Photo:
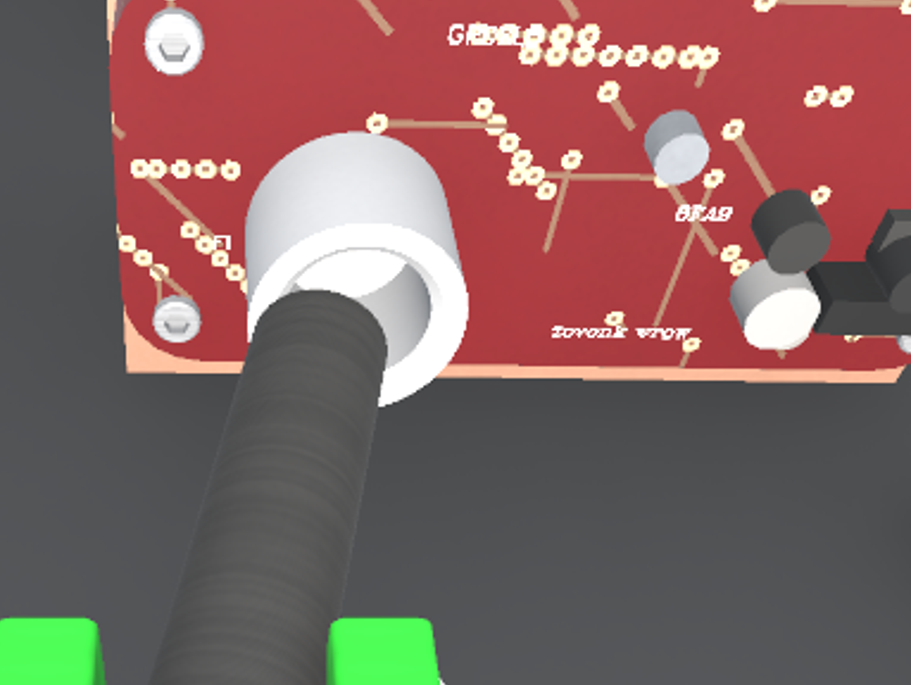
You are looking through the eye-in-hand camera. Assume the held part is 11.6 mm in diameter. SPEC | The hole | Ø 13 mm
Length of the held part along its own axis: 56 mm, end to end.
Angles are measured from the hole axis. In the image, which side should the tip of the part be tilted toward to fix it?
Left
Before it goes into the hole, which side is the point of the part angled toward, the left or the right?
It's angled toward the right.
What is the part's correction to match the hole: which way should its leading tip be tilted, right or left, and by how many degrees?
Left, 12 degrees
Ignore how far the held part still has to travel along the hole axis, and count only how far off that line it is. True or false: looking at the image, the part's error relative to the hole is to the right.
False
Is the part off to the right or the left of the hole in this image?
The left
